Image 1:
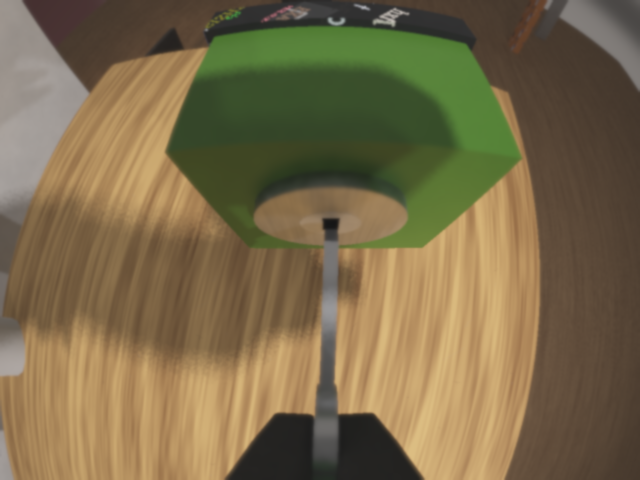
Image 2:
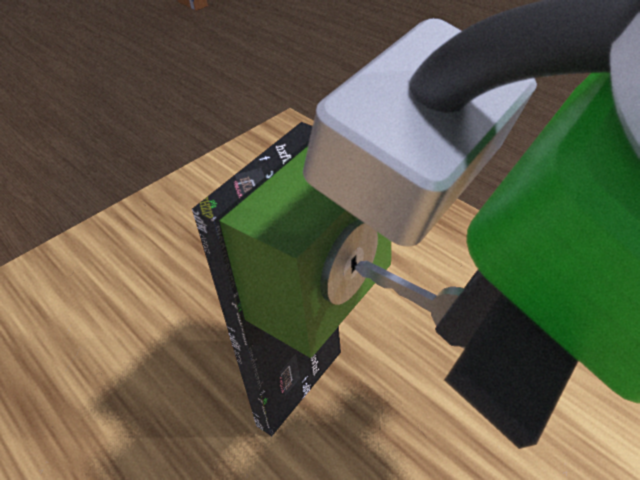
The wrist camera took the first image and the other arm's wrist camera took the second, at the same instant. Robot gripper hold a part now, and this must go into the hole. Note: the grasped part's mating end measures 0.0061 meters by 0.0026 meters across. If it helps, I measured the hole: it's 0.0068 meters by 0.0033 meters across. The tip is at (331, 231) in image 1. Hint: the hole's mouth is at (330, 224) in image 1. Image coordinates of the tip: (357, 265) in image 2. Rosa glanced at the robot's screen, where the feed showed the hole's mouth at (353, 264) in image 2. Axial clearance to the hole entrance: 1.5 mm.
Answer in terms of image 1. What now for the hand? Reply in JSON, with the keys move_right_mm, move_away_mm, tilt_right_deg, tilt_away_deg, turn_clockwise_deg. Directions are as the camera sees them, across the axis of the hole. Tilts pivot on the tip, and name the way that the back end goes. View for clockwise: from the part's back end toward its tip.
{"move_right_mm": -0.1, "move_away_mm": 0.1, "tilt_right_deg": 2, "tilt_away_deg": 0, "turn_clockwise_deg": 0}
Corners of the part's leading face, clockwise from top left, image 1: (324, 229), (338, 229), (337, 232), (324, 232)
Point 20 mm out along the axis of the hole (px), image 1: (331, 328)
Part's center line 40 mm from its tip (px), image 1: (324, 437)
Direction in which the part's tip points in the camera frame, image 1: [0.03, -0.95, 0.30]
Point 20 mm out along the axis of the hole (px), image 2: (405, 288)
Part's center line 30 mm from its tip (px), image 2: (435, 304)
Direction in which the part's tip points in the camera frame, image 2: [-0.78, -0.39, 0.48]
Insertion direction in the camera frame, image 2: [-0.80, -0.37, 0.47]
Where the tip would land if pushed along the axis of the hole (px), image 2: (354, 263)
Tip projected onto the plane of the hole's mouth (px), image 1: (331, 223)

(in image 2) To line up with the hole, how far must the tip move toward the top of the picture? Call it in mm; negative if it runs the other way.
-0.2
